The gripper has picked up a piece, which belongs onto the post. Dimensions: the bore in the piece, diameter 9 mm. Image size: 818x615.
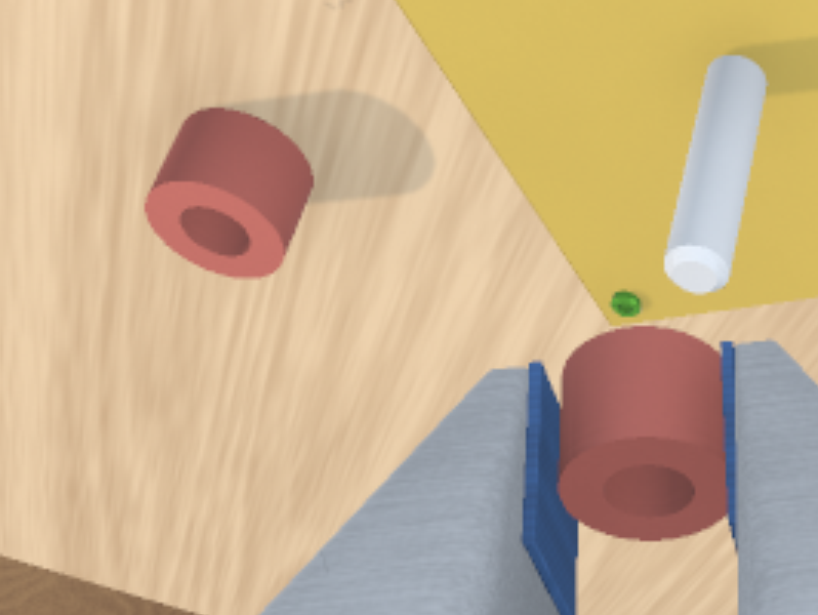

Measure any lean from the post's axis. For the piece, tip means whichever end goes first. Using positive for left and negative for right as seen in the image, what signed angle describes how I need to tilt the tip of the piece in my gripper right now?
-10.0°
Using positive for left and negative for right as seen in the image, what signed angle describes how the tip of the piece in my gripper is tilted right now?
10.0°
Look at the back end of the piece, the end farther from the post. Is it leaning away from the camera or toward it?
Toward it
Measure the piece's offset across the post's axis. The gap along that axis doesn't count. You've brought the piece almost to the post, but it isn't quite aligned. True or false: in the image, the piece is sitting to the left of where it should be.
True
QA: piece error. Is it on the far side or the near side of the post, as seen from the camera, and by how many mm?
Far side, 3 mm
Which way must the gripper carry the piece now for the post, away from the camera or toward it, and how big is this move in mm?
Toward the camera, 3 mm.
